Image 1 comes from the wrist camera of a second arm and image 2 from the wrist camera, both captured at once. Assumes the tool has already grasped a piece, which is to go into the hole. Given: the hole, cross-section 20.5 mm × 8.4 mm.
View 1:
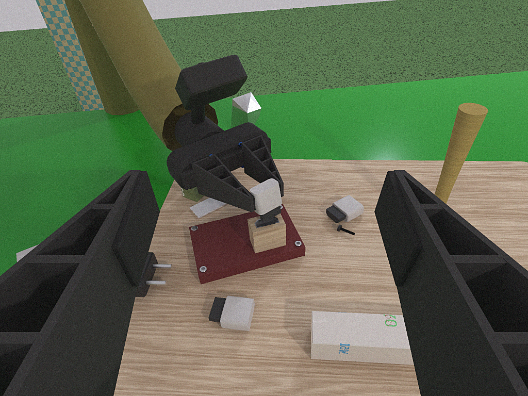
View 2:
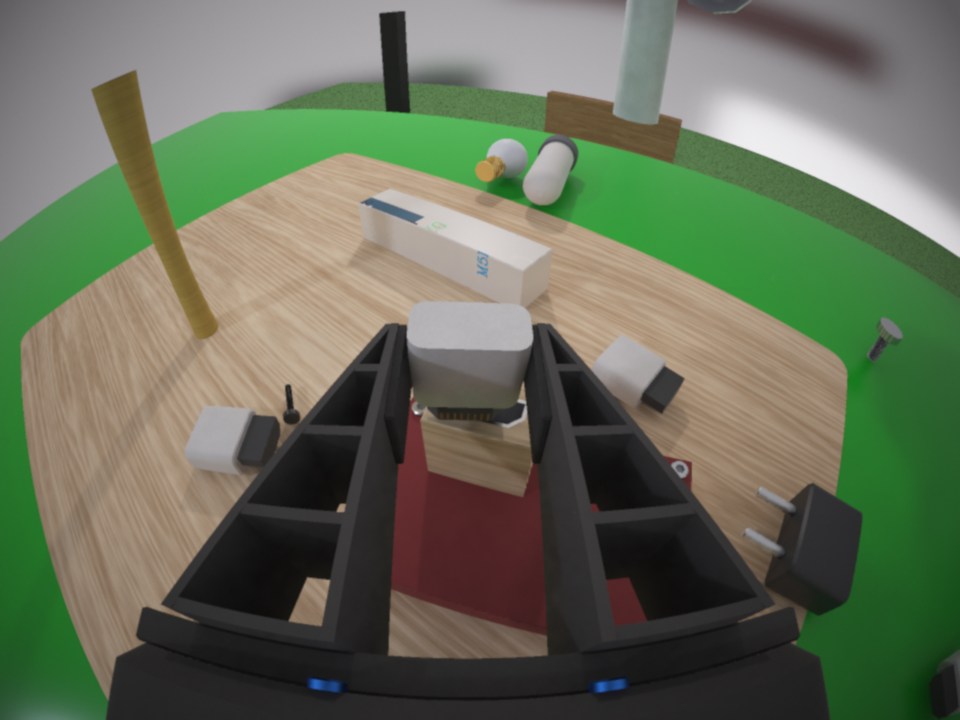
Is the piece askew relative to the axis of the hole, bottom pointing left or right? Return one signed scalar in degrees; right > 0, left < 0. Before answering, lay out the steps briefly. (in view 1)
Bottom at (270, 215)
30 mm back along its center line: (264, 190)
If it were straight, that would be at (268, 191)
The difference has a component of 3.6 px left
At about 1.13 px/mm, that's 3.6 / 1.13 = 3.2 mm
Its back end leans asin(3.2 / 30) = 6° that way, so its bottom points right
Answer: +6
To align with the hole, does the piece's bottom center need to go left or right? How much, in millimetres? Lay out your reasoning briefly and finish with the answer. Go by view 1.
Bottom at (270, 215), hole at (266, 221)
Gap along the axis ≈ 2.3 mm
Pushed straight in, it lands at (270, 217)
Its miss has a component of 4.2 px right
Scale that way ≈ 1.06 px/mm
Offset = 4.2 / 1.06 = 4.0 mm
Answer: Left, 4.0 mm
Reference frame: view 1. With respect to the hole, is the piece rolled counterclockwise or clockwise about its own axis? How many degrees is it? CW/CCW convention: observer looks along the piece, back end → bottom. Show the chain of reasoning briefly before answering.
Across its bottom, its midline runs from (261, 220) to (278, 211)
Matched to the hole, that would run from (260, 219) to (280, 212)
So it's rolled about 18° counterclockwise
Answer: Counterclockwise, 18°
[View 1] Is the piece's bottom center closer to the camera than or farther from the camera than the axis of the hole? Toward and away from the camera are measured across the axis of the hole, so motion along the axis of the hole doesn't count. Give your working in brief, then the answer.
View 1: bottom at (270, 215), hole at (266, 221)
View 2: bottom at (464, 407), hole at (486, 406)
Let g be the gap along the axis, d the offset away from view 1's camera, and s the offset to the right in view 1
s ≈ 3.9 mm
In view 1 it looks 5.1 mm out along the axis: 0.71 g + 0.7 d - 0.01 s = 5.1
In view 2 it looks -0.5 mm out along the axis: 0.61 g - 0.69 d + 0.38 s = -0.5
Solving: g = 2.4 mm, d = 5.0 mm
Answer: Farther
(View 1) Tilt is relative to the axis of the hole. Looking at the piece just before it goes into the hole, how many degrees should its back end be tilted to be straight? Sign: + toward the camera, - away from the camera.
+5°
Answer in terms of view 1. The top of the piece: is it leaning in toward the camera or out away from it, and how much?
Out away from the camera, 5 degrees
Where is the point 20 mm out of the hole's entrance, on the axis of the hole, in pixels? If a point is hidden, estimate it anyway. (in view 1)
(265, 205)
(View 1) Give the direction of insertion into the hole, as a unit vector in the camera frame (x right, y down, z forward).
[0.05, 0.75, 0.66]
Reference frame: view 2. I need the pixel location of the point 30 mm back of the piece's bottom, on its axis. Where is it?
(469, 337)
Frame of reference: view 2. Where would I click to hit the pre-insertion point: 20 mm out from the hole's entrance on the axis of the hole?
(488, 356)
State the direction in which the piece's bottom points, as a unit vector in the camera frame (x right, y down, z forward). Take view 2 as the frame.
[-0.04, 0.59, 0.81]
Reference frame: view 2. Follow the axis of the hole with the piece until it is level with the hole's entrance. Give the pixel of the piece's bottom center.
(464, 412)
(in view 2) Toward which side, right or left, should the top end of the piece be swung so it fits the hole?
left
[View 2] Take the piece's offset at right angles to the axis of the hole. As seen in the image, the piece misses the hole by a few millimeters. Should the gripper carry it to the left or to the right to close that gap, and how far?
To the right, 5.9 mm
